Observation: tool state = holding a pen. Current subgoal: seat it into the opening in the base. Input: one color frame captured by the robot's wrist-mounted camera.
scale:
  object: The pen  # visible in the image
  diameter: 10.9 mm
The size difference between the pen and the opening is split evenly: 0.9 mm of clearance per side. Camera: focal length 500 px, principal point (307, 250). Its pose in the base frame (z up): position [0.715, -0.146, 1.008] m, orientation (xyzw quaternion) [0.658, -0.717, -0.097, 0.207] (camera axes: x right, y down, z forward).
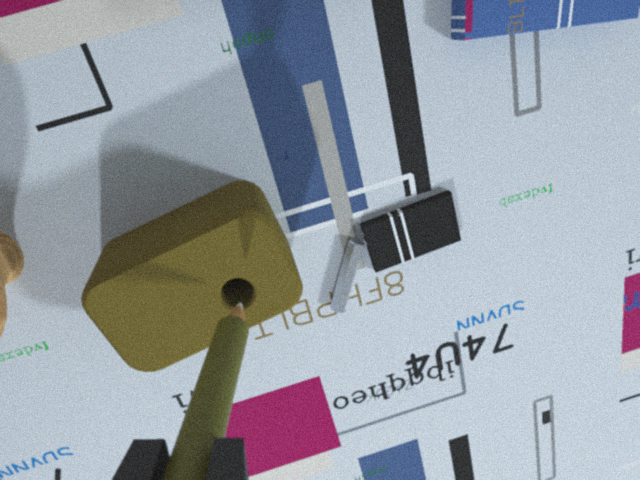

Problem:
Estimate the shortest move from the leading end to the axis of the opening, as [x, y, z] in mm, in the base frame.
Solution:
[-1.6, 0.7, 0.0]

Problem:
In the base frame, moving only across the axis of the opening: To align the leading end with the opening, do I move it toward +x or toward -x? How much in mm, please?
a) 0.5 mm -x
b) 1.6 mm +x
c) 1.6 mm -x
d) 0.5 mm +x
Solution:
c

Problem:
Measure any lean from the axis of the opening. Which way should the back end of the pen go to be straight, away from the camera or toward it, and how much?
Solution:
Away from the camera, 3 degrees.

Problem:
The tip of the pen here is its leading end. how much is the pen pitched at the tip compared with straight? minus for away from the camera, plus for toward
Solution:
-3°

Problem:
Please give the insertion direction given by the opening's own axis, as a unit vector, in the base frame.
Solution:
[0.00, 0.00, -1.00]

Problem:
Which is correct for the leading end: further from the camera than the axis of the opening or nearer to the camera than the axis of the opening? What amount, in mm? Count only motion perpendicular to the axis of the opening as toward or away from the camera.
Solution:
1.7 mm nearer

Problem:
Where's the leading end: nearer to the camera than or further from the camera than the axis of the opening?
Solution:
Nearer

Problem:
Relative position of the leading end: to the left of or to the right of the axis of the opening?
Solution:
Right

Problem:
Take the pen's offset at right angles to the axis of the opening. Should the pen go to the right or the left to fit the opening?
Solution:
It should go to the left.

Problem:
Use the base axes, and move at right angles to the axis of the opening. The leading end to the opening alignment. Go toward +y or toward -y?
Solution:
+y

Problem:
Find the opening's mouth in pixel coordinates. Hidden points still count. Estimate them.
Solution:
(237, 293)

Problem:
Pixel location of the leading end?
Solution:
(240, 303)

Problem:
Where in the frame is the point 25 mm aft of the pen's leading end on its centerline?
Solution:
(229, 342)

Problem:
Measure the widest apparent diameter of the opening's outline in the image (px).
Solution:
34

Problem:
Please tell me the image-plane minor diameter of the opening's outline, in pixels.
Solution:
29

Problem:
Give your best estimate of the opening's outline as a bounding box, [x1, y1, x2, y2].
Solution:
[220, 279, 254, 308]

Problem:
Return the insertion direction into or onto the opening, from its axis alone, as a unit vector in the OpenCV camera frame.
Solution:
[-0.17, -0.41, 0.90]

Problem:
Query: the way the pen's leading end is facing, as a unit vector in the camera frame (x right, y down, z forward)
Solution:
[0.02, -0.38, 0.92]

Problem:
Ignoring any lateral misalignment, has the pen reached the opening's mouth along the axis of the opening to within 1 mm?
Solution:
No

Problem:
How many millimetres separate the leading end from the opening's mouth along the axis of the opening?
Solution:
10.3 mm

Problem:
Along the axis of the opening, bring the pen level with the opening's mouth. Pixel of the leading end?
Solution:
(238, 289)

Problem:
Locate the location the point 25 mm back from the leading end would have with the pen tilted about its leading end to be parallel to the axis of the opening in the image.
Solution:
(244, 343)
